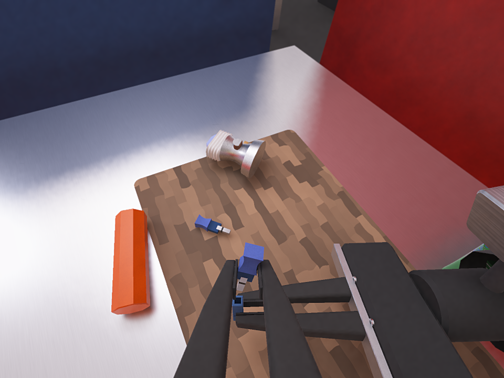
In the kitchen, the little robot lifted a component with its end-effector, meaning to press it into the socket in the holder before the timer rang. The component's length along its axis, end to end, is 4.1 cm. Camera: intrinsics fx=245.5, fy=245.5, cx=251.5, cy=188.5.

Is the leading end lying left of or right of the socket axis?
Right
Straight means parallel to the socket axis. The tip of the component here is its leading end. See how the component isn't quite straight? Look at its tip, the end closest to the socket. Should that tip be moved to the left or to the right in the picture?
Right
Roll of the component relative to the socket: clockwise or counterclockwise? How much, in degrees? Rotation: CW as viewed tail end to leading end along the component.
Hard to tell from this view: probably between 31 deg clockwise and 10 deg counterclockwise. A closer look or another angle would help.
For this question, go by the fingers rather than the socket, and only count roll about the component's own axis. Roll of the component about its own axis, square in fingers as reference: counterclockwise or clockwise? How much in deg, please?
Hard to tell from this view: somewhere between 20 deg clockwise and 20 deg counterclockwise. A closer look or another angle would help.
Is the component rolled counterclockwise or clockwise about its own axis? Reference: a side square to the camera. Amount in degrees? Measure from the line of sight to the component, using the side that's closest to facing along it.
Can't tell exactly from this view: probably between 8 deg clockwise and 32 deg counterclockwise. A closer look or another angle would help.
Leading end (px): (239, 287)
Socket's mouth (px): (237, 300)
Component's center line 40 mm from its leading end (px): (253, 251)
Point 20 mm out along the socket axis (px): (237, 284)
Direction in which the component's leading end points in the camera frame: [-0.25, 0.79, 0.56]
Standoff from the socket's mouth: 16.3 mm
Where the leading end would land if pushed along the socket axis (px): (240, 300)
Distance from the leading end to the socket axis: 1.8 mm
